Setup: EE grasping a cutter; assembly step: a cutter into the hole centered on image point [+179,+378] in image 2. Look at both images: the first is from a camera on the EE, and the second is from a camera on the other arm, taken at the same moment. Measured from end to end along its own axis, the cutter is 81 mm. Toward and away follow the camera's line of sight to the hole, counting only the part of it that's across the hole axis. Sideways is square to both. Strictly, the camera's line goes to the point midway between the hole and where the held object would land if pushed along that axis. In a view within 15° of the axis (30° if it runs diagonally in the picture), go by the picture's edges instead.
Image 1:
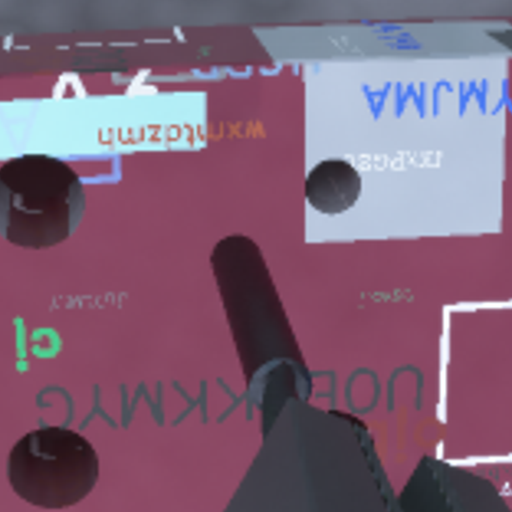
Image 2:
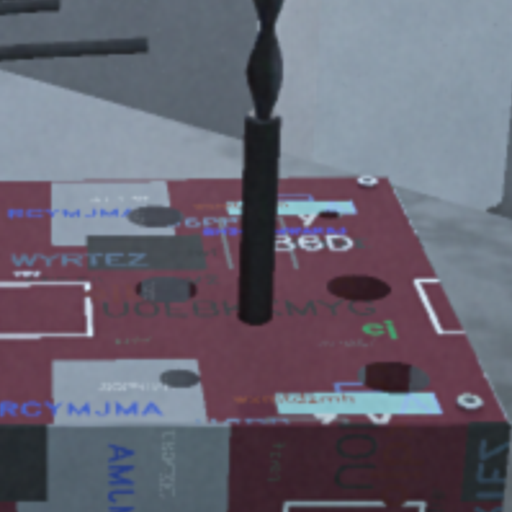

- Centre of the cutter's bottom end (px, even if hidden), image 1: x=235, y=257
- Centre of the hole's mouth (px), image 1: x=333, y=186
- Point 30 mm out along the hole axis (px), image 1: x=386, y=272
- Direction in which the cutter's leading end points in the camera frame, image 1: [-0.03, -0.33, 0.94]
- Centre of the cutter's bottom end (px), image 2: x=254, y=319
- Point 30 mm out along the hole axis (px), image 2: x=183, y=213
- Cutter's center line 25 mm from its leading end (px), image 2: x=260, y=181
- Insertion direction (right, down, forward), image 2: [0.04, 0.92, 0.40]
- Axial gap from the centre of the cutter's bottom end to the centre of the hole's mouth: 0.83 cm
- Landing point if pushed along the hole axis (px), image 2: x=252, y=363
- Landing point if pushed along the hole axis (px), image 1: x=227, y=234

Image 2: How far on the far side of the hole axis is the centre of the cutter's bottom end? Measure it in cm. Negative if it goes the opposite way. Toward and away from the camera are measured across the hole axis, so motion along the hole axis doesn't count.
+0.66

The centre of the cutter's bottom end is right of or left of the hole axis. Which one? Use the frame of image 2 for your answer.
Right

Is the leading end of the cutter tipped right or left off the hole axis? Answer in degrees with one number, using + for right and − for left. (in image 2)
0

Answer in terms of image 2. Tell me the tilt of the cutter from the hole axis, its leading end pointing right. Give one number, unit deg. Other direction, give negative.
0

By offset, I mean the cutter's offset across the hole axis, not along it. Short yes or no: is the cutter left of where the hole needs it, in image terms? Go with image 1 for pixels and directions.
Yes

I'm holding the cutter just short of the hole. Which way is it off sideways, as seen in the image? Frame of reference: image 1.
Left.
